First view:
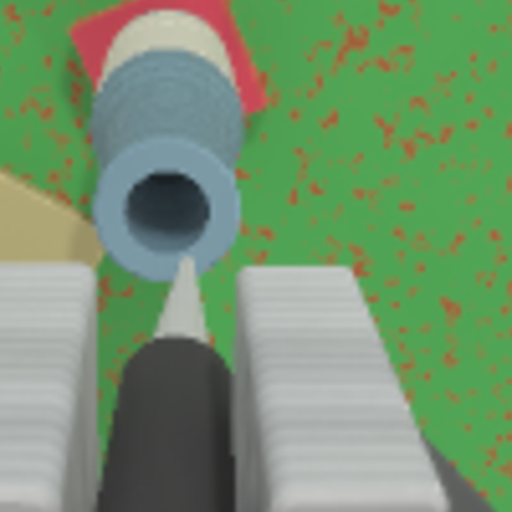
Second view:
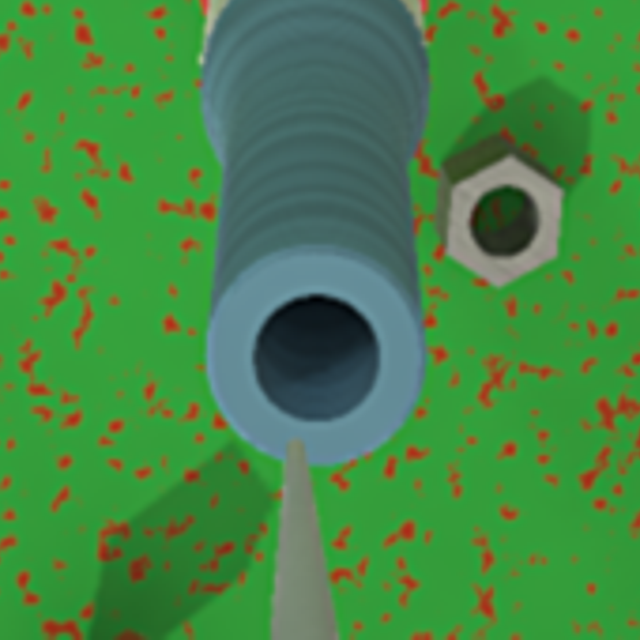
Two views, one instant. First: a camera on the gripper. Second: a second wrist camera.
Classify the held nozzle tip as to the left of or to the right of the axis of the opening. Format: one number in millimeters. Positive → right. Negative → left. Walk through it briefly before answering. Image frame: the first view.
Tip at (187, 261), opening at (166, 212)
Gap along the axis ≈ 13.9 mm
Pushed straight in, it lands at (185, 223)
Its miss has a component of 18.8 px right
Scale that way ≈ 9.97 px/mm
Offset = 18.8 / 9.97 = 1.9 mm
=> 1.9
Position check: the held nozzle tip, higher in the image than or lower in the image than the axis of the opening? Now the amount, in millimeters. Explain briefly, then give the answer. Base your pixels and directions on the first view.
Tip at (187, 261), opening at (166, 212)
Gap along the axis ≈ 13.9 mm
Pushed straight in, it lands at (185, 223)
Its miss has a component of 10.9 px toward the bottom of the picture
Scale that way ≈ 9.66 px/mm
Offset = 10.9 / 9.66 = 1.1 mm
=> Lower, 1.1 mm
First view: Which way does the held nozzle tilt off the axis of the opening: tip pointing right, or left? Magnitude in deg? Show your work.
Tip at (187, 261)
50 mm back along its center line: (167, 496)
If it were straight, that would be at (197, 496)
The difference has a component of 30.0 px left
At about 16.99 px/mm, that's 30.0 / 16.99 = 1.8 mm
Its rear end leans asin(1.8 / 50) = 2° that way, so its tip points right
=> Right, 2 degrees
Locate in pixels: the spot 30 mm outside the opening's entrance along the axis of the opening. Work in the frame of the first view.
(166, 303)
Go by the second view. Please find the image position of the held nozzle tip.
(295, 447)
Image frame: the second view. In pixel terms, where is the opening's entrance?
(316, 358)
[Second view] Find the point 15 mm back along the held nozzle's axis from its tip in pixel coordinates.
(302, 605)
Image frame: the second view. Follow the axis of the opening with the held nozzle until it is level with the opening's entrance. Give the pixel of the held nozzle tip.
(297, 331)
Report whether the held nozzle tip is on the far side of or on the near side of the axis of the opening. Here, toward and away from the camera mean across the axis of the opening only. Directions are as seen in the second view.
Near side
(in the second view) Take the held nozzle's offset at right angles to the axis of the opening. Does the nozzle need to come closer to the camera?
No.
